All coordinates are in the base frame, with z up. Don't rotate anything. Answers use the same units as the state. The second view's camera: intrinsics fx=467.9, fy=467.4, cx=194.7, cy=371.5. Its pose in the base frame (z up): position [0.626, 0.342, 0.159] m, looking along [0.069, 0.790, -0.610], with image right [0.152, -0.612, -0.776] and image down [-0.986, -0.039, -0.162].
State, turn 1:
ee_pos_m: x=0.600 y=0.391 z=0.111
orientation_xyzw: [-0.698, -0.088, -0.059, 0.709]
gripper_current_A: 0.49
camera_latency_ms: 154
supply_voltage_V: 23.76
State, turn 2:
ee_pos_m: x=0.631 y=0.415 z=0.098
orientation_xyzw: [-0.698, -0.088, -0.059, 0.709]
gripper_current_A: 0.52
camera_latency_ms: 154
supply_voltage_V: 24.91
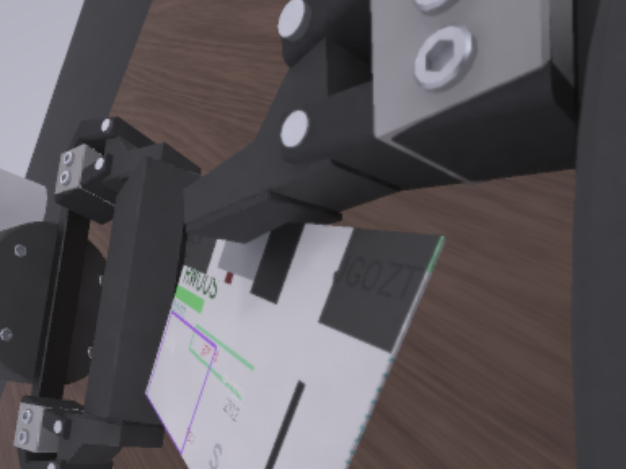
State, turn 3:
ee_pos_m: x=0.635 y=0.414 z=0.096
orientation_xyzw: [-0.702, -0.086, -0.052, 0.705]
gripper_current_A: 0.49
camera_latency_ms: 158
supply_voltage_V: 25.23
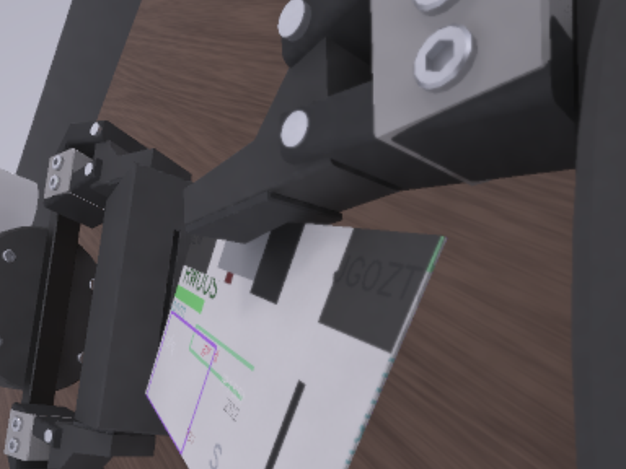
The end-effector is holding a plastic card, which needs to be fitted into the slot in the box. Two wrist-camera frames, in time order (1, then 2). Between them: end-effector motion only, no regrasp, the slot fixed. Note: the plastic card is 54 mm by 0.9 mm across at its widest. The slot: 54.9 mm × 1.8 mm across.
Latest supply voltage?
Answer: 25.23 V

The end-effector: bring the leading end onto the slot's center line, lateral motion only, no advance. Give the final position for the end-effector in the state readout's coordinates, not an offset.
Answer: x=0.636 y=0.413 z=0.093

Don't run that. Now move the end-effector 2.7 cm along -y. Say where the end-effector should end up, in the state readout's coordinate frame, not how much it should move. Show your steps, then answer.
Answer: Now at x=0.635 y=0.414 z=0.096
Move by x=0.000 y=-0.027 z=0.000
x: 0.635 + 0.000 = 0.635
y: 0.414 - 0.027 = 0.387
z: 0.096 + 0.000 = 0.096
=> x=0.635 y=0.387 z=0.096

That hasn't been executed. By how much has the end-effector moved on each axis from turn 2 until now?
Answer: x=0.004 y=-0.001 z=-0.002
